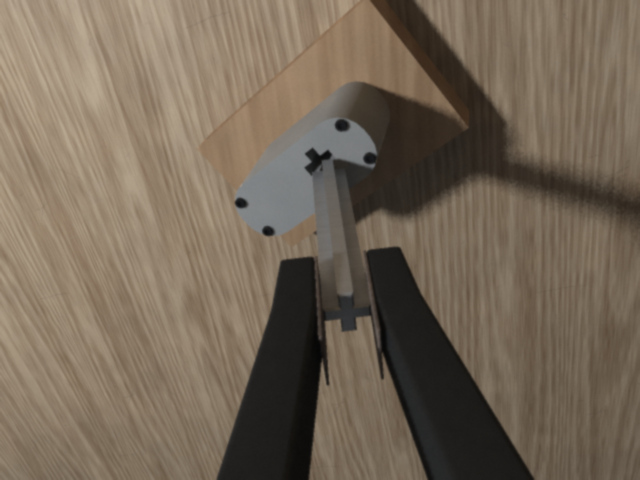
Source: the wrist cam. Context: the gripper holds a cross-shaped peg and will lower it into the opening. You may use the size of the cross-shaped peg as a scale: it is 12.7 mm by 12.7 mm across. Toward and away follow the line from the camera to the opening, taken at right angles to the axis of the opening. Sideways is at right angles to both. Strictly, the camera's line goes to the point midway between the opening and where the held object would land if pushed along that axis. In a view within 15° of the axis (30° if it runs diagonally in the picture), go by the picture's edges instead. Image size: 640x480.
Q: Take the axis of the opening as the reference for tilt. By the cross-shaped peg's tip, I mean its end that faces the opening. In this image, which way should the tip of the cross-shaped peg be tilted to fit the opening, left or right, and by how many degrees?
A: Right, 12 degrees
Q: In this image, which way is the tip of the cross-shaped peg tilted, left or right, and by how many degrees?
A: Left, 12 degrees
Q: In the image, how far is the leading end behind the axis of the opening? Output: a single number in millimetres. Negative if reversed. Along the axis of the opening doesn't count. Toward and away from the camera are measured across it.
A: 1.3
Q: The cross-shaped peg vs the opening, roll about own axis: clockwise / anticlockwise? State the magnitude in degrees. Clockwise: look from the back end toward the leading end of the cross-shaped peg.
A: 36° clockwise
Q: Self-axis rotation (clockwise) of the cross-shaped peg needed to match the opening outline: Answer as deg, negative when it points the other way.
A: -36
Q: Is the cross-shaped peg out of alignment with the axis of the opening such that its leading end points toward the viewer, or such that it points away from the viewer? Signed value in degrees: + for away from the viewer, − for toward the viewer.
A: 8
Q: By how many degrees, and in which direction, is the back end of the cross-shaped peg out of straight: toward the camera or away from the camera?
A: 8°, toward the camera
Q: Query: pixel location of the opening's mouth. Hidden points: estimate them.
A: (319,162)
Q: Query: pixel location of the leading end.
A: (328,174)
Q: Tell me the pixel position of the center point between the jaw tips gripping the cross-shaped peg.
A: (342,276)
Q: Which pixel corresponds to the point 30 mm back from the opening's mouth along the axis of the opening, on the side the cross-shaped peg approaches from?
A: (301,199)
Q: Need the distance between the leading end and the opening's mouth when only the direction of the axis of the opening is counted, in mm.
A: 2.7
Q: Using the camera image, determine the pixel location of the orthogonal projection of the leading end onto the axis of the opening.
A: (318,165)
